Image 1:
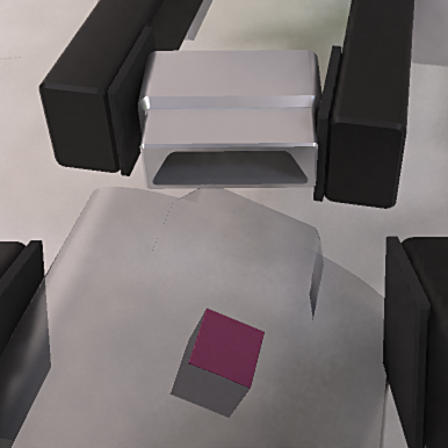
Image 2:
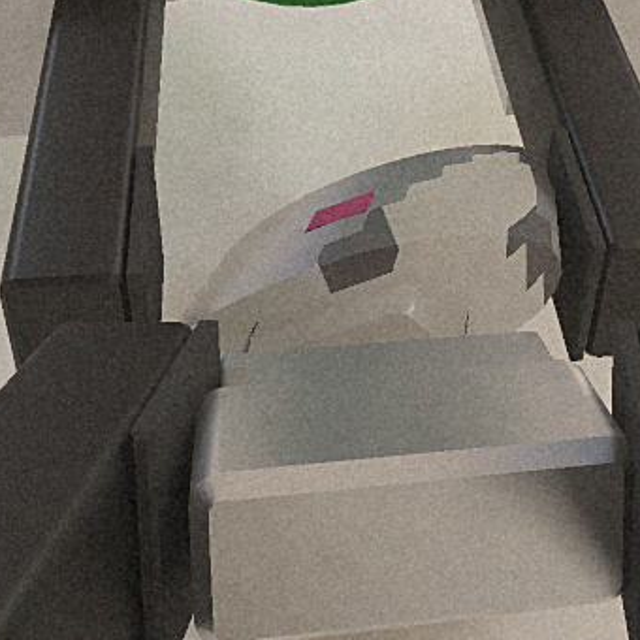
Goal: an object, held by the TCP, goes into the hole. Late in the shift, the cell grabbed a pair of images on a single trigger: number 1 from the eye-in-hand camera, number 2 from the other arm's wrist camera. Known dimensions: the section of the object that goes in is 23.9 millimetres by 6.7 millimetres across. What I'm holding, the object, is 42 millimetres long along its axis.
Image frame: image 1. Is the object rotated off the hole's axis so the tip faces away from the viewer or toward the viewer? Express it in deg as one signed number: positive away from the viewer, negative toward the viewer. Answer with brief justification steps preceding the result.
If it were straight, the object would be seen about 47° from end-on
It's seen about 48° from end-on
Its tail end leans 48 - 47 = 1° away from the viewer, so its tip points toward the viewer
=> -1
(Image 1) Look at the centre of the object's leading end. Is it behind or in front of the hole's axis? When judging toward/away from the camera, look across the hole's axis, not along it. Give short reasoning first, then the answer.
Image 1: tip at (256, 218), hole at (229, 168)
Image 2: tip at (329, 370), hole at (384, 392)
Let g be the gap along the axis, d the offset away from image 1's camera, and s the offset to the right in image 1
s ≈ 4.1 mm
In image 1 it looks 7.2 mm out along the axis: 0.69 g + 0.73 d - 0.02 s = 7.2
In image 2 it looks 3.2 mm out along the axis: 0.43 g - 0.89 d + 0.16 s = 3.2
Solving: g = 9.0 mm, d = 1.5 mm
=> behind
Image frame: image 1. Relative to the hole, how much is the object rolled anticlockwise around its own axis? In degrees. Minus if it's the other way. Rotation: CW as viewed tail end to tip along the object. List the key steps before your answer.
Across its tip, its midline runs from (186, 189) to (325, 248)
Matched to the hole, that would run from (183, 207) to (331, 230)
So it's rolled about 21° clockwise
=> -21
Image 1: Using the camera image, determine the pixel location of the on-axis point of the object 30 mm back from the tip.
(198, 409)
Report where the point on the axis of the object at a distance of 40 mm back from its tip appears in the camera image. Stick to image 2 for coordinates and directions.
(380, 232)
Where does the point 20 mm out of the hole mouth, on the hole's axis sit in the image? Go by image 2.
(362, 307)
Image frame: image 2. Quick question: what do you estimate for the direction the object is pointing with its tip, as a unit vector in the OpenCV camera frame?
[-0.03, 0.19, -0.98]
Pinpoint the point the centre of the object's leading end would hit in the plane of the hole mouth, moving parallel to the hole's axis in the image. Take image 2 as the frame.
(336, 415)
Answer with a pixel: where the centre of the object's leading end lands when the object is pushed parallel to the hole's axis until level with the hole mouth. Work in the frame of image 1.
(256, 175)
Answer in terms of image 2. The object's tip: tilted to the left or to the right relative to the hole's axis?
left
